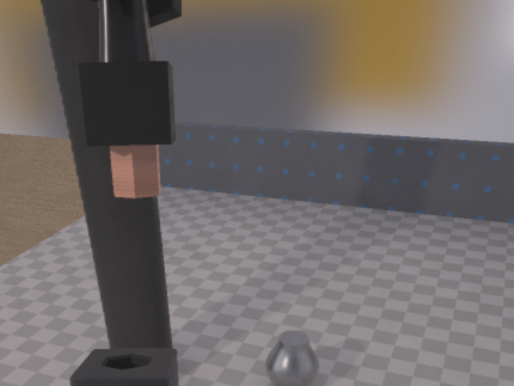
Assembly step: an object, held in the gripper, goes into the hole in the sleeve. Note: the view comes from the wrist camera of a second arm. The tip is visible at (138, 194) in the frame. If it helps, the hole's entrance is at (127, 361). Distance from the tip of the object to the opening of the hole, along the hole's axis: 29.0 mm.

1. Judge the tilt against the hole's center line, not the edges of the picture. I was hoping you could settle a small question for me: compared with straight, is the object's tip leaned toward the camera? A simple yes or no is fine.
No

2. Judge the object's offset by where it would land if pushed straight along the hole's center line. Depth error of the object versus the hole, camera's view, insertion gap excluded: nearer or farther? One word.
farther

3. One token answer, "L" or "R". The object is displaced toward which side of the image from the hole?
R

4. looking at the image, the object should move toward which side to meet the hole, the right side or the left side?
the left side

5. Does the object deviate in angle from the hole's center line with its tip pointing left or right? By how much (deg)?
Right, 1.1°

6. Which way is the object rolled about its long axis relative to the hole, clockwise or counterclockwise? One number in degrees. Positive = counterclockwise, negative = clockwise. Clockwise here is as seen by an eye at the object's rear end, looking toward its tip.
+2.0
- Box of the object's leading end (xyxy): [116, 191, 159, 198]
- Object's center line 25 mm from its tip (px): (125, 20)
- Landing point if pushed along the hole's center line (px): (147, 357)
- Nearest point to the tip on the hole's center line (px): (115, 195)
